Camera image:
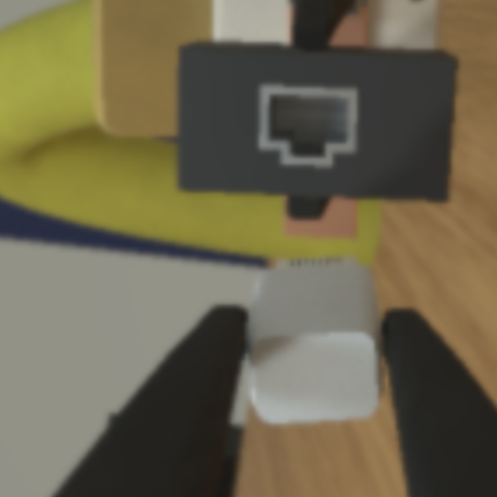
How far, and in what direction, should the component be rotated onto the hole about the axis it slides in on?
6 degrees clockwise

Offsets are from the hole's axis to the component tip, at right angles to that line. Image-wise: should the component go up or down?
Up

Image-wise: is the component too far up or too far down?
Too far down

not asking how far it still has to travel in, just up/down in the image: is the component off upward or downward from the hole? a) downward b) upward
a

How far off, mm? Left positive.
-2 mm

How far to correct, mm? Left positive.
2 mm

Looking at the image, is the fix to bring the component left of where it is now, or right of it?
The fix is to bring it left.
